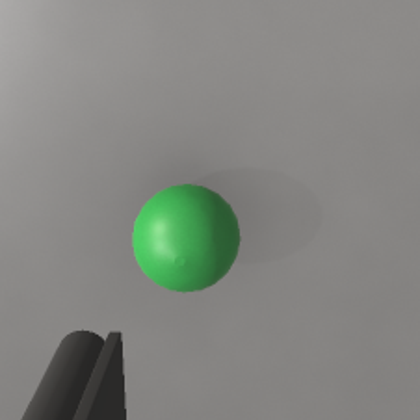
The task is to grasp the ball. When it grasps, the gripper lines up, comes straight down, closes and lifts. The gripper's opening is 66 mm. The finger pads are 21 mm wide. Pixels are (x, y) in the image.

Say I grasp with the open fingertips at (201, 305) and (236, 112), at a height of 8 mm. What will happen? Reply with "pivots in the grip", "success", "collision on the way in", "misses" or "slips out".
success
